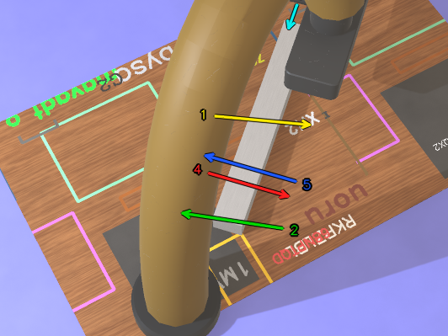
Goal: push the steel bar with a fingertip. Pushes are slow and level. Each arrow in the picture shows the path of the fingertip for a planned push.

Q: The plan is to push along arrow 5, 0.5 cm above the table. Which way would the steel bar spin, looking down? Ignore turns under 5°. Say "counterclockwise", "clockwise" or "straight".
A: clockwise
